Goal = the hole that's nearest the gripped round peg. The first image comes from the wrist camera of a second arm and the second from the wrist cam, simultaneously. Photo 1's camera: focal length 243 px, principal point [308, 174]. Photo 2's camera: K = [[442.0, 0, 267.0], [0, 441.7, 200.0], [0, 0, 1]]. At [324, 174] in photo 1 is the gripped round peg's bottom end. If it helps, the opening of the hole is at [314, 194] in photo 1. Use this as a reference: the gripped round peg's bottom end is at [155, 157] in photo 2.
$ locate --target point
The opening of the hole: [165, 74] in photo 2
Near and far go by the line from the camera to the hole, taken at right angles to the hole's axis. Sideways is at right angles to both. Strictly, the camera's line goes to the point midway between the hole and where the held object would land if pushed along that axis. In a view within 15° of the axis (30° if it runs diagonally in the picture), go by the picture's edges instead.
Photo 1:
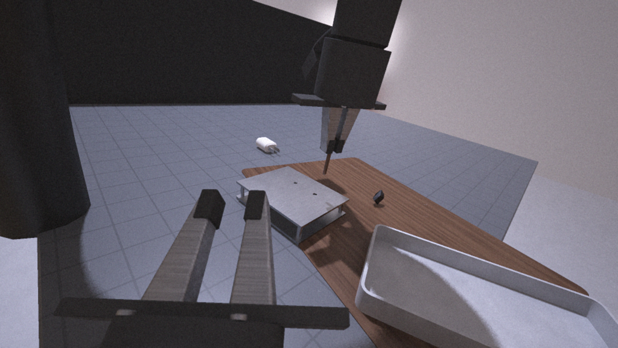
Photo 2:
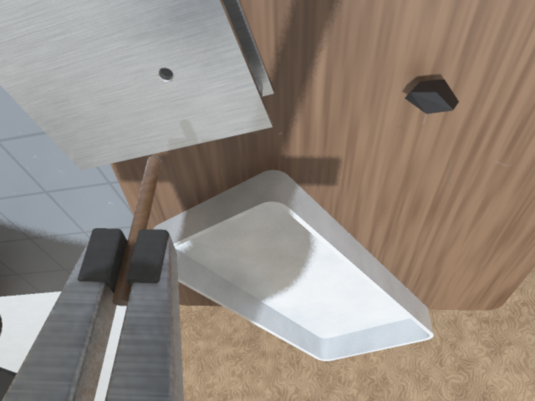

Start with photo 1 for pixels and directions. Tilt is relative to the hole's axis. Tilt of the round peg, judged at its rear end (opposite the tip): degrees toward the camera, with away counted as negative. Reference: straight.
3°
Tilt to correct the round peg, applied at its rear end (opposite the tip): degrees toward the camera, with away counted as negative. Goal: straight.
-3°
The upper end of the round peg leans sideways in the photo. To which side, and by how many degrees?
Right, 2°
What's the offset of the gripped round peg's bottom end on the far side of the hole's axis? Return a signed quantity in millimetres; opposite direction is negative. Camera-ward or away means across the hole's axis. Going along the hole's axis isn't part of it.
-6.5
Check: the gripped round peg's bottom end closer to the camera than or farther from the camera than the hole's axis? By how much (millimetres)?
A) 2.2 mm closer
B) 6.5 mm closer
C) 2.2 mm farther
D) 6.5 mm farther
B
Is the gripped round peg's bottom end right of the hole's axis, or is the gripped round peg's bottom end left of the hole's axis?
right
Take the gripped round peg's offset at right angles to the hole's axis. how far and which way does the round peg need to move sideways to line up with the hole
6.1 mm left
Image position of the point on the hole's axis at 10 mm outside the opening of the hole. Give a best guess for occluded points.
[316, 186]
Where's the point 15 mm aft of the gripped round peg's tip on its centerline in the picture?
[327, 162]
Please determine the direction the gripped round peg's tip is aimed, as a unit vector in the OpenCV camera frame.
[-0.19, 0.86, 0.47]
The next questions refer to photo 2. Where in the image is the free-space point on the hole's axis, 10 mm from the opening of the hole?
[160, 93]
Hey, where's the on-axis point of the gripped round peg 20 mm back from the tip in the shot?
[142, 210]
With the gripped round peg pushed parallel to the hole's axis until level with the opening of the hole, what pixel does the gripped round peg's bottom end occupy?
[172, 96]
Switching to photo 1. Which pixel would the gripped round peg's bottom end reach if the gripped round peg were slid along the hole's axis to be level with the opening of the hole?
[319, 197]
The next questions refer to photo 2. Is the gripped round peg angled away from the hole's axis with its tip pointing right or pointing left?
left
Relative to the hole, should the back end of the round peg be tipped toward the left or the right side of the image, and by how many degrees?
Toward the left side, 2 degrees
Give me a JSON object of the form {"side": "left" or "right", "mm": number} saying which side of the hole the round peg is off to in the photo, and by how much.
{"side": "right", "mm": 4.2}
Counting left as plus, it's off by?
-4.2 mm
